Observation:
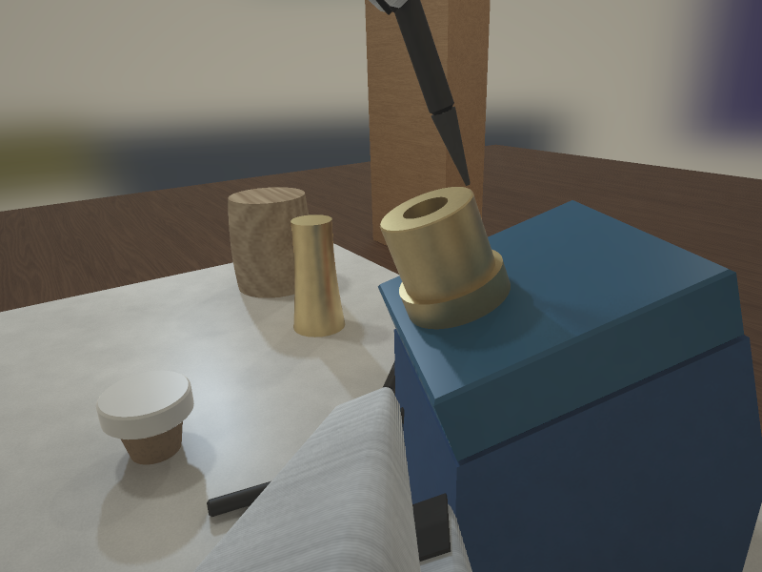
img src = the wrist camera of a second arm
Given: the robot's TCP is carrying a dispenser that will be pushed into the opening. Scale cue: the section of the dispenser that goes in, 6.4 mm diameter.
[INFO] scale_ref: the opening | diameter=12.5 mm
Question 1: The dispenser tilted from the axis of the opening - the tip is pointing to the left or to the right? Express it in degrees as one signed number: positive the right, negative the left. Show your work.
Tip at [467, 184]
30 mm back along its center line: [428, 69]
If it were straight, that would be at [430, 69]
The difference has a component of 1.2 px to the left
At about 4.27 px/mm, that's 1.2 / 4.27 = 0.3 mm
Its tail end leans asin(0.3 / 30) = 1° that way, so its tip points to the right
Final answer: 1

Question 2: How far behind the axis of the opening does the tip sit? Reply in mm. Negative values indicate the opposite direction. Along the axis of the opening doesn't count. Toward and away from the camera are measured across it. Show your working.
Tip at [467, 184], opening at [425, 207]
Gap along the axis ≈ 1.6 mm
Pushed straight in, it lands at [469, 190]
Its miss has a component of 1.0 px away from the viewer
Scale that way ≈ 1.17 px/mm
Offset = 1.0 / 1.17 = 0.9 mm
Final answer: 0.9
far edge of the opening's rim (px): [423, 200]
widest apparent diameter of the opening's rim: 48 px
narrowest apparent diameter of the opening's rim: 15 px
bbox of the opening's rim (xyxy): [402, 197, 447, 218]
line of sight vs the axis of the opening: 72°
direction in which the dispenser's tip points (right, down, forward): [0.37, 0.86, 0.34]
